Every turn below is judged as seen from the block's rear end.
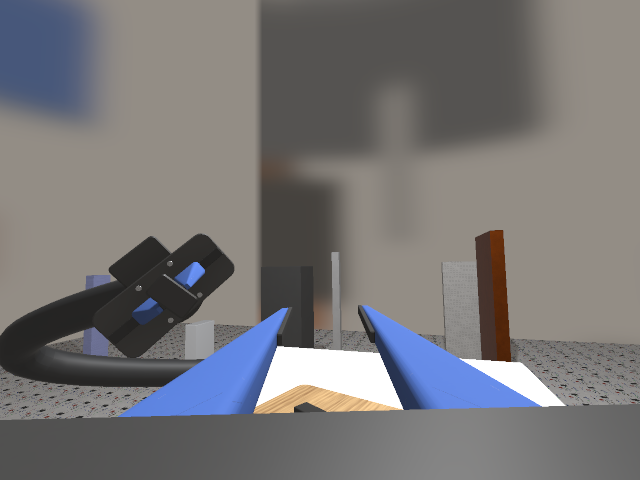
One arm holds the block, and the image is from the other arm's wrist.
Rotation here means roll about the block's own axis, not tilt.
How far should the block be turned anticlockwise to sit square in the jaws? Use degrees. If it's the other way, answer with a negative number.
9
